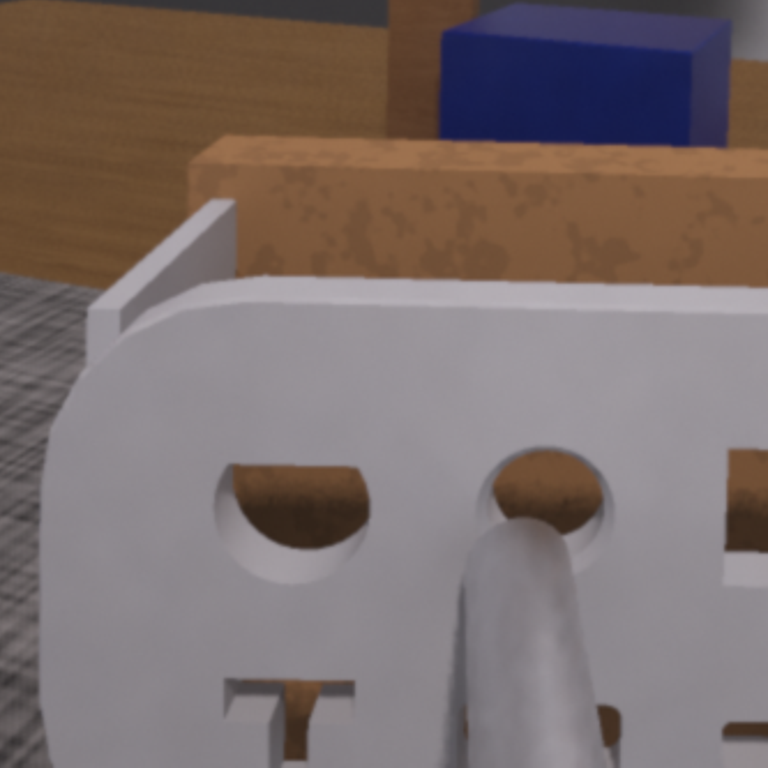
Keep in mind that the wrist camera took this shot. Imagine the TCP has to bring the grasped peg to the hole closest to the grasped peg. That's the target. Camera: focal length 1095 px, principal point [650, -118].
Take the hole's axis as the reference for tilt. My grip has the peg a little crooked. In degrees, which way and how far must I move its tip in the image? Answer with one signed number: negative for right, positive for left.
-10°
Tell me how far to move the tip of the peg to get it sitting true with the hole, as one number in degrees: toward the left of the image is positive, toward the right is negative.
-10°
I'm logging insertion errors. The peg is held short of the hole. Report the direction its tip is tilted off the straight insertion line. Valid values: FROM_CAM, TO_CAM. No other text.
FROM_CAM
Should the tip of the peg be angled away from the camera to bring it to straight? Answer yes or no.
no
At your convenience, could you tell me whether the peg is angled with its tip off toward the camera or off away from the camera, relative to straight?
Away
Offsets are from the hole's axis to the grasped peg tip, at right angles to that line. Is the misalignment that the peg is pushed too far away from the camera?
Yes
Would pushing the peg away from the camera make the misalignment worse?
Yes
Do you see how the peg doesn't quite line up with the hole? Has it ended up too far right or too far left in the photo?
It's ended up too far left.
